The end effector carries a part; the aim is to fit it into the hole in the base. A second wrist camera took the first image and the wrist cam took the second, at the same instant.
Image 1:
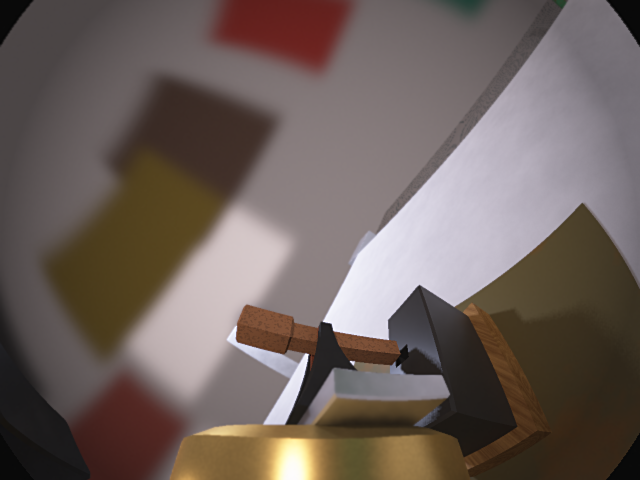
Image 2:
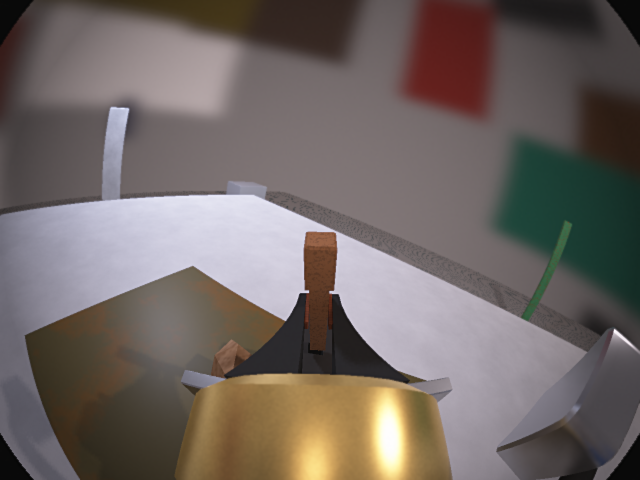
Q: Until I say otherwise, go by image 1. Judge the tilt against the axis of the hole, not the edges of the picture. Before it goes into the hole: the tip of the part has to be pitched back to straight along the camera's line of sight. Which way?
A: Toward the lens
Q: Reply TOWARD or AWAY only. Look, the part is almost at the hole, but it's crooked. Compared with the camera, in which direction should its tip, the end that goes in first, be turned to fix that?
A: TOWARD
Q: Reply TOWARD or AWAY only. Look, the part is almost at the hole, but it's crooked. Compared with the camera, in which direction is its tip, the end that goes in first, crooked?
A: AWAY
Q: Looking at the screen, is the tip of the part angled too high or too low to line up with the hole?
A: Too high
